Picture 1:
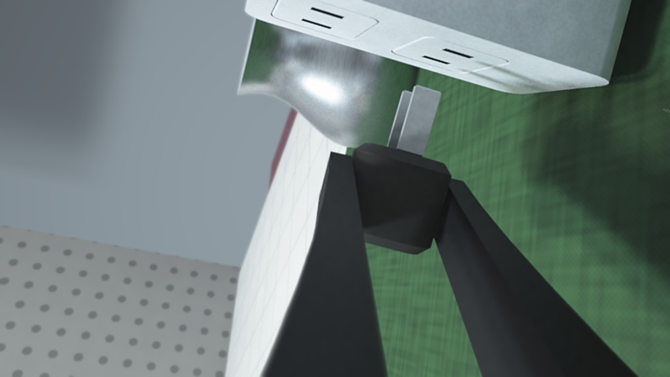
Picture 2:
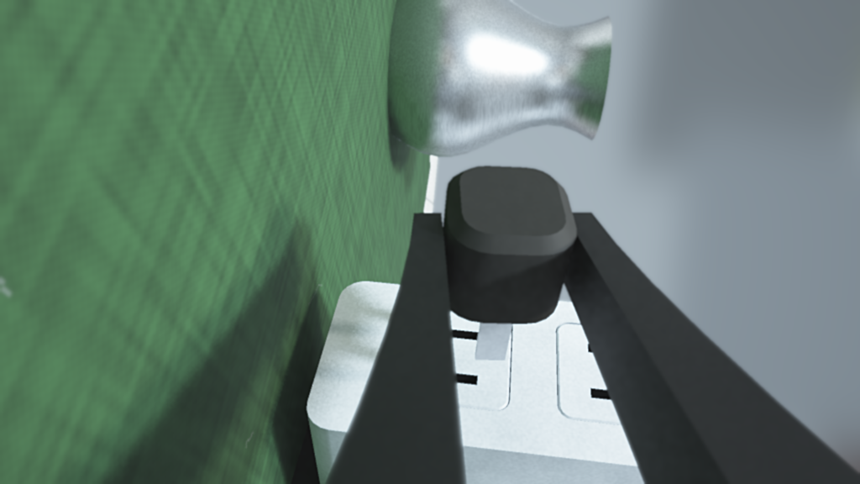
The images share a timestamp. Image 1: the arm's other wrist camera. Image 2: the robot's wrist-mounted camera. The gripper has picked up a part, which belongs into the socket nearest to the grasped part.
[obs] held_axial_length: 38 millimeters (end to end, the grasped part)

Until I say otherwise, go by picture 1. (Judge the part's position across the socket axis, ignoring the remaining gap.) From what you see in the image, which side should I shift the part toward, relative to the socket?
The right

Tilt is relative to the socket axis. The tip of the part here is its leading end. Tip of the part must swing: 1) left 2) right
1

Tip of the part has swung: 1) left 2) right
2

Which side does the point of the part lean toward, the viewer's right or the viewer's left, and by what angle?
The viewer's right, 2.2°

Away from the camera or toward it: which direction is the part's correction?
Away from the camera.

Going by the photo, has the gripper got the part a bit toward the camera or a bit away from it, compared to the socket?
A bit toward the camera, 3 mm.
